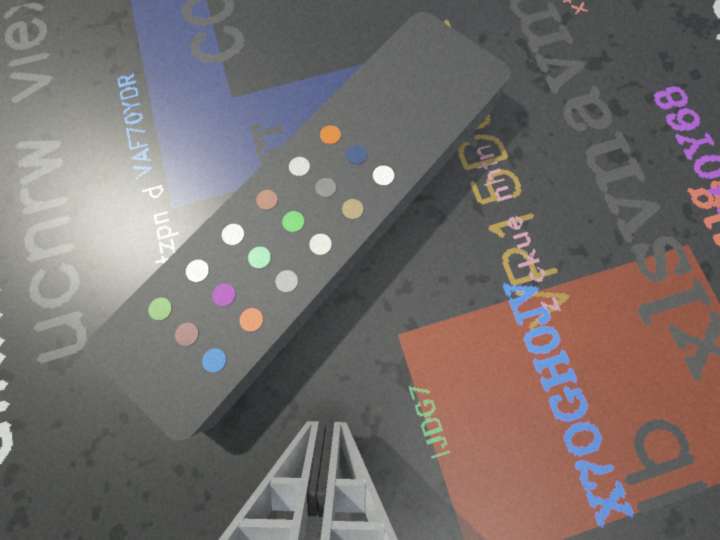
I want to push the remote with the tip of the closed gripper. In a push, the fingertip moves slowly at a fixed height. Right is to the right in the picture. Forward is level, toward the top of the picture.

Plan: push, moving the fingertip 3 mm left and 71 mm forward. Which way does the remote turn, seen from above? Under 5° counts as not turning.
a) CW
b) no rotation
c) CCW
a
